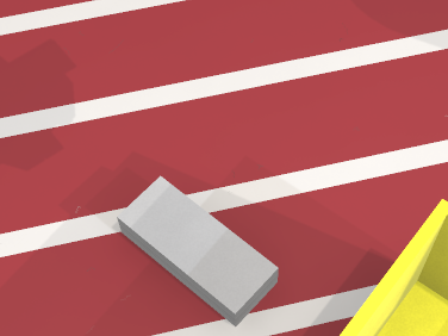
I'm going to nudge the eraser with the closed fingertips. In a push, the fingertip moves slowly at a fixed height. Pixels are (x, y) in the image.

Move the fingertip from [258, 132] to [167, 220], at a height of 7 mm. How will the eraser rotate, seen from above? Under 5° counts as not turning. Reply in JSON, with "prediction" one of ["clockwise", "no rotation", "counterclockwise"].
{"prediction": "counterclockwise"}
